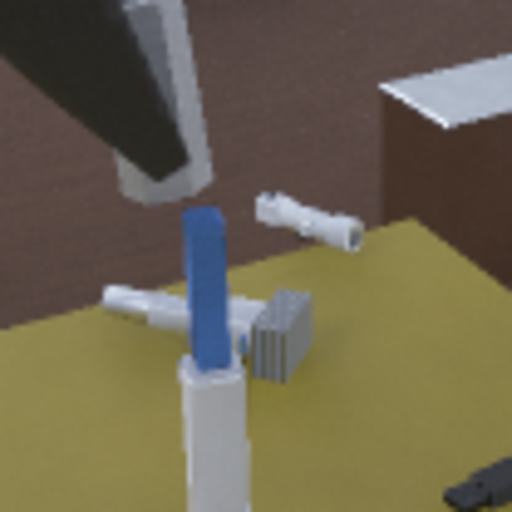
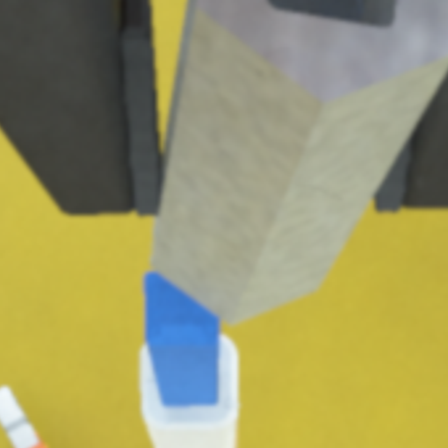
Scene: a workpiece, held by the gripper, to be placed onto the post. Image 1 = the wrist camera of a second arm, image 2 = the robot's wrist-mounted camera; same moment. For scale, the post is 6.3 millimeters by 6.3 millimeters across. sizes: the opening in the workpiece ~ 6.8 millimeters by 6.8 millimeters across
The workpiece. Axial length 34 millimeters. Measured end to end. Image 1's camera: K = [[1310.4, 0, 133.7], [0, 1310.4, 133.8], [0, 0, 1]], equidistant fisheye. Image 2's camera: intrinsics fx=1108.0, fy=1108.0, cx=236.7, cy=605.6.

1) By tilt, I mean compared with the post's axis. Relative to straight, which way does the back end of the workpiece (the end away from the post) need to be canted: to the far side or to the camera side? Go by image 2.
Camera side
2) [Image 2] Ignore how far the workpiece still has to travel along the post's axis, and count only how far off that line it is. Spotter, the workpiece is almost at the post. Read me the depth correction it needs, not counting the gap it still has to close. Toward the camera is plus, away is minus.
+5 mm
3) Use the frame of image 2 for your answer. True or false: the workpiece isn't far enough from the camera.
False
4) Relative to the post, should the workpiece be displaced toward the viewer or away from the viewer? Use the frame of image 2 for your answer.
Toward the viewer
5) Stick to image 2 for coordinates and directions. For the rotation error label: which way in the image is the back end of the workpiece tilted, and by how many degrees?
Right, 7°
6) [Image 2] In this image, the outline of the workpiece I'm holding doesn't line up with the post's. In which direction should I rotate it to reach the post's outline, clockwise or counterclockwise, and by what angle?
Counterclockwise, 7°.
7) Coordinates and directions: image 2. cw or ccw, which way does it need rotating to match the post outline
ccw
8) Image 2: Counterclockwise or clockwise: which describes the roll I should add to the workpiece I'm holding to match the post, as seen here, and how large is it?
Counterclockwise, 7°.
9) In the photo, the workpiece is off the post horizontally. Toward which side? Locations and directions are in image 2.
The right side
